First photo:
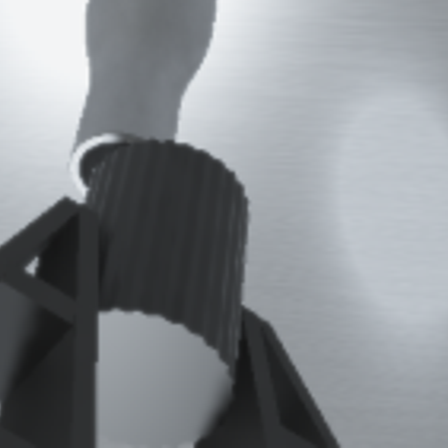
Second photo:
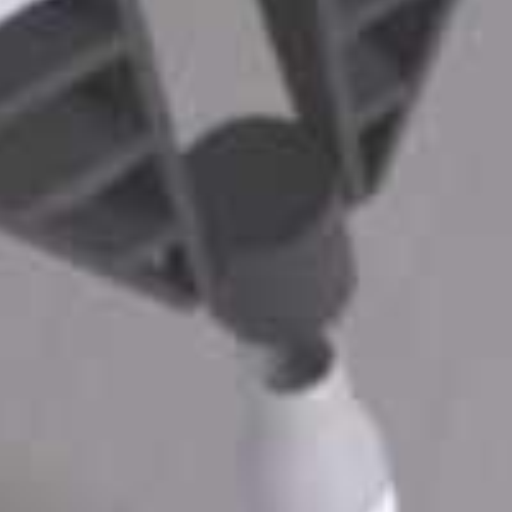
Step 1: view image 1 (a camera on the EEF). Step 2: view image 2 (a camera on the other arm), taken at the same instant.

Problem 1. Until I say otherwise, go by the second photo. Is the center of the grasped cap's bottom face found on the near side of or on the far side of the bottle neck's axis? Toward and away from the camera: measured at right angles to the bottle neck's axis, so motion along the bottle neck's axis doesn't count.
Far side
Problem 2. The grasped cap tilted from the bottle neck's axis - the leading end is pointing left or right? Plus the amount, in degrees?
2° right
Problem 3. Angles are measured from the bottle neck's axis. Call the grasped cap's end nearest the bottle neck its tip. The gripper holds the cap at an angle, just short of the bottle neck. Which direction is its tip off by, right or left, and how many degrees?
Right, 2 degrees
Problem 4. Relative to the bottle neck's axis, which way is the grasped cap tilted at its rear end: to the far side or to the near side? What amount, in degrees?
1° to the near side
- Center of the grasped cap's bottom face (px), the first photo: (168, 202)
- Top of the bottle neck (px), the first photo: (119, 173)
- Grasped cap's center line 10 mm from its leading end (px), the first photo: (151, 294)
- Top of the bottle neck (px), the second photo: (288, 355)
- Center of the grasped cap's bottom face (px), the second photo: (279, 278)
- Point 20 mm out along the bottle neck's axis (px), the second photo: (267, 249)
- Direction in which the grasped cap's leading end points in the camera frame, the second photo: [0.03, 0.43, 0.90]
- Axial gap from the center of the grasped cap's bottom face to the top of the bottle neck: 5 mm
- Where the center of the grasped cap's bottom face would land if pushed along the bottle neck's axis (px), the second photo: (284, 305)
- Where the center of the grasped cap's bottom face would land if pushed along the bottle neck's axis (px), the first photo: (173, 160)
